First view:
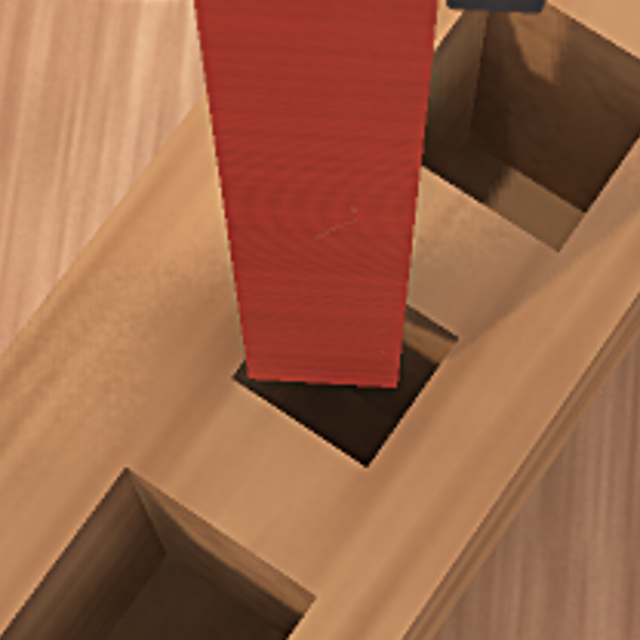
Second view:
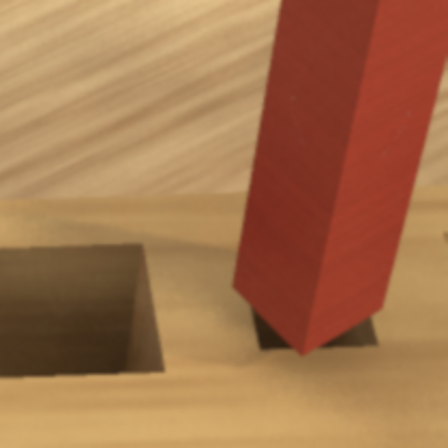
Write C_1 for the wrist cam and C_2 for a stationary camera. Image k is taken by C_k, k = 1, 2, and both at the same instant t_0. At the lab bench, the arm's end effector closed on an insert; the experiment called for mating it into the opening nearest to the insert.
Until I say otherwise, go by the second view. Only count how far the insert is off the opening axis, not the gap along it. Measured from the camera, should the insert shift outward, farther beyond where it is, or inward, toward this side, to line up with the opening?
Outward

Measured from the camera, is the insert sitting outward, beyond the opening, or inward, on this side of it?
Inward

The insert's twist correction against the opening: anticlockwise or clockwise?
The twist correction is clockwise.
